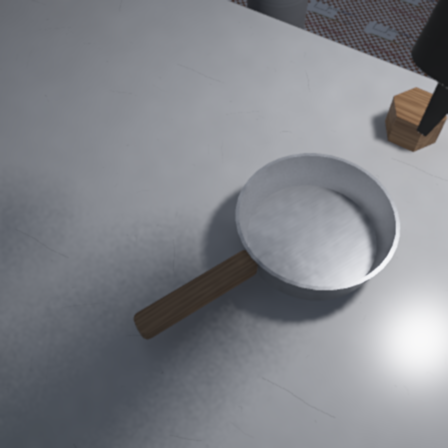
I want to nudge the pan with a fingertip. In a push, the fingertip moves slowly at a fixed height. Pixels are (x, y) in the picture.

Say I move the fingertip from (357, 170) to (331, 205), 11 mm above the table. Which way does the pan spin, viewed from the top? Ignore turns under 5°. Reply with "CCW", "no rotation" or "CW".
no rotation
